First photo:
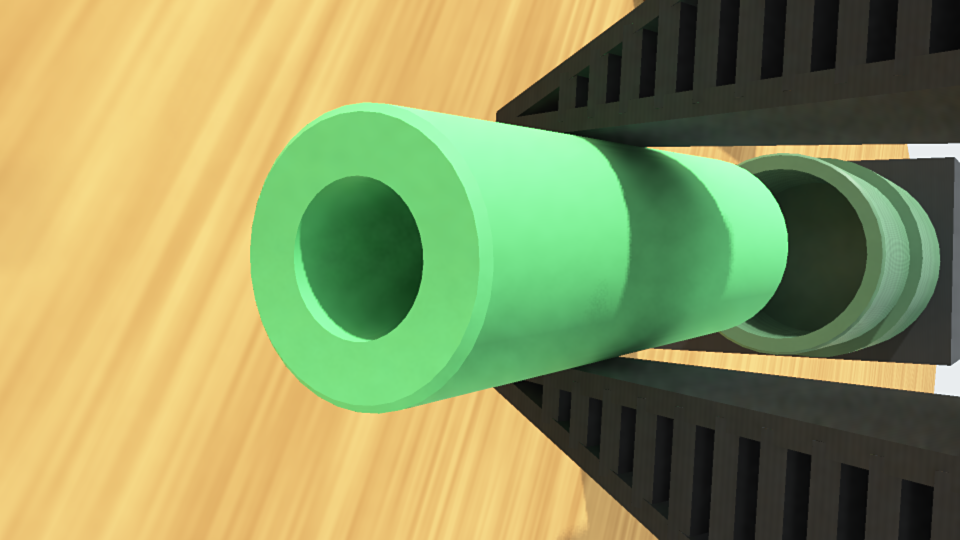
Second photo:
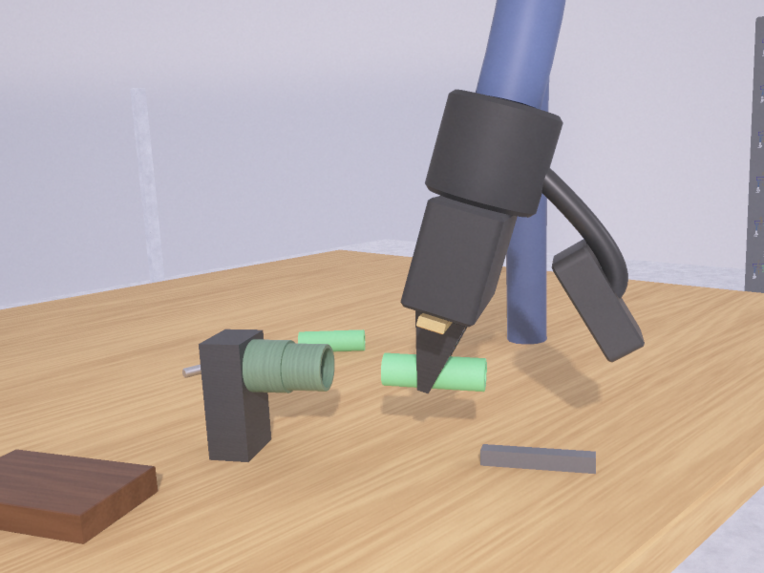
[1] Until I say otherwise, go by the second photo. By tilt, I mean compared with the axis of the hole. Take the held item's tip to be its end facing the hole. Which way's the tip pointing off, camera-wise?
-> Toward the camera.
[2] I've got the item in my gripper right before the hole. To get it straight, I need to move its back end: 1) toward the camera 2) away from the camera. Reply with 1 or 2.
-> 1
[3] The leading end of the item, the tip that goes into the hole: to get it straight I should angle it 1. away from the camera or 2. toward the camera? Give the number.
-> 1
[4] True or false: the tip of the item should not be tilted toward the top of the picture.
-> True
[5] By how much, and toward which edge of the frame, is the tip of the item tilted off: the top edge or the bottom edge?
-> 2° toward the top edge
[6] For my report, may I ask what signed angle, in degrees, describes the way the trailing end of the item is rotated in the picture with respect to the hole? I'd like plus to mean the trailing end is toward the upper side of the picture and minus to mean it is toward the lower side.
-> -2°
